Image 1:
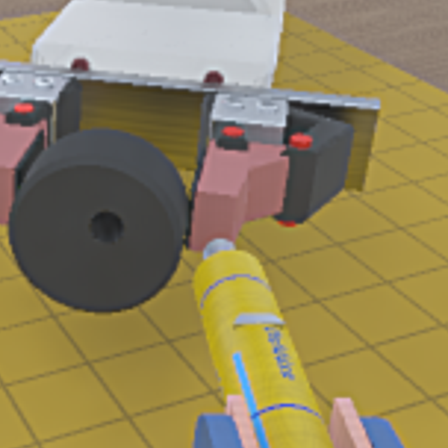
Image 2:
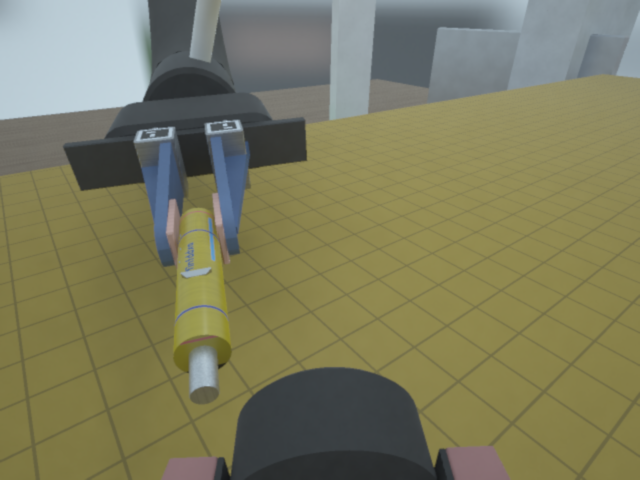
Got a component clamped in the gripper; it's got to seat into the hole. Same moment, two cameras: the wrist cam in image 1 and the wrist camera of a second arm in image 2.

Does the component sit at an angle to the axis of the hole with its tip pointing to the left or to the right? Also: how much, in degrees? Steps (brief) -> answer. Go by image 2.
Tip at (204, 395)
50 mm back along its center line: (199, 259)
If it were straight, that would be at (234, 255)
The difference has a component of 34.4 px to the left
At about 3.26 px/mm, that's 34.4 / 3.26 = 10.6 mm
Its tail end leans asin(10.6 / 50) = 12° that way, so its tip points to the right
Answer: right, 12 degrees

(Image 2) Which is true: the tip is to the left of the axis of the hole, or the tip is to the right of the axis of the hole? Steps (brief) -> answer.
Tip at (204, 395), hole at (313, 410)
Gap along the axis ≈ 5.1 mm
Pushed straight in, it lands at (199, 418)
Its miss has a component of 113.3 px to the left
Scale that way ≈ 5.06 px/mm
Offset = 113.3 / 5.06 = 22.4 mm
Answer: left

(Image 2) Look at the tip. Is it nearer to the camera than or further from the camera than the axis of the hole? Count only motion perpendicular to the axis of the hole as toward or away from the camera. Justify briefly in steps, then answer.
Image 2: tip at (204, 395), hole at (313, 410)
Image 1: tip at (219, 252), hole at (106, 227)
Let g be the gap along the axis, d the offset away from image 2's camera, and s the offset to the right in image 2
s ≈ -22.4 mm
In image 2 it looks 4.3 mm out along the axis: 0.84 g - 0.53 d - 0.08 s = 4.3
In image 1 it looks -2.4 mm out along the axis: 0.46 g + 0.81 d + 0.35 s = -2.4
Solving: g = 5.3 mm, d = 3.7 mm
Answer: further

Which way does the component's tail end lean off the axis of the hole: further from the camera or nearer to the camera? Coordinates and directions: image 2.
further

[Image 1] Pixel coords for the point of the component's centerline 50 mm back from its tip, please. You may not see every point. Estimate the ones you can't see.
(272, 411)

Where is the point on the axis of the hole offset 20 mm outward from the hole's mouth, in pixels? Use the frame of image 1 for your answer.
(90, 275)

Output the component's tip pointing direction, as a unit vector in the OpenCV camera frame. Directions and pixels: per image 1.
[0.00, -0.49, 0.87]

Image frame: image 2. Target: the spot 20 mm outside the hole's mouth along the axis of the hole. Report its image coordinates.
(310, 335)

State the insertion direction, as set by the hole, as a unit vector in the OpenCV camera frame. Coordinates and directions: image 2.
[0.06, 0.55, -0.83]

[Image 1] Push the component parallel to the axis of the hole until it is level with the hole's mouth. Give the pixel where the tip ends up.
(220, 240)
